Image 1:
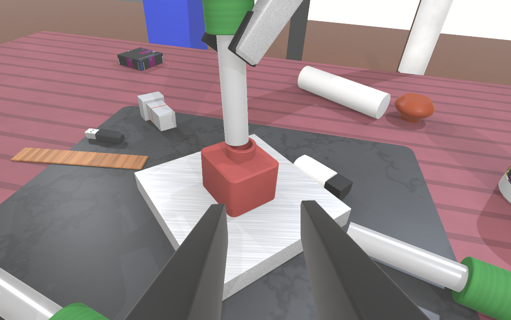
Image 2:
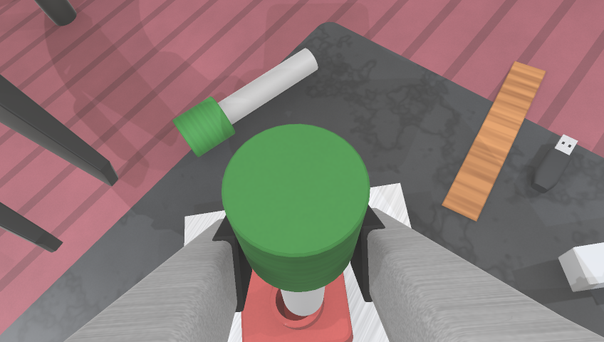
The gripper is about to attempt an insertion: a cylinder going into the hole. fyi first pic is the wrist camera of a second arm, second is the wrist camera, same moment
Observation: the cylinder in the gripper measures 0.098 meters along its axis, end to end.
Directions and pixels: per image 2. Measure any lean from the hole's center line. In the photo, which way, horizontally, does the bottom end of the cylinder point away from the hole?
Left
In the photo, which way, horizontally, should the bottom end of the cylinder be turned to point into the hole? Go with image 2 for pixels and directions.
Right
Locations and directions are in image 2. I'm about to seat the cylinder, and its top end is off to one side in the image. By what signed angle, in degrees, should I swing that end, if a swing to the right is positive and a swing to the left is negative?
-7°
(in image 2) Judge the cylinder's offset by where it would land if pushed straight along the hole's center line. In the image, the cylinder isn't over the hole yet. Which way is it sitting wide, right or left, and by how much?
Right, 3 mm
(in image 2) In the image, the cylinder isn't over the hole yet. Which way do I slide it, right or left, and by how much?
Left, 3 mm
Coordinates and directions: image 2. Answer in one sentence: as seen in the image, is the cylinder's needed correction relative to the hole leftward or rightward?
Its needed correction is leftward.
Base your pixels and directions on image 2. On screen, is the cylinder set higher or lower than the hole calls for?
higher
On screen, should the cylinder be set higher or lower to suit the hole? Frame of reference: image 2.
lower
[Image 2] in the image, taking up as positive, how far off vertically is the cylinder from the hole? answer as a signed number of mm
+1 mm
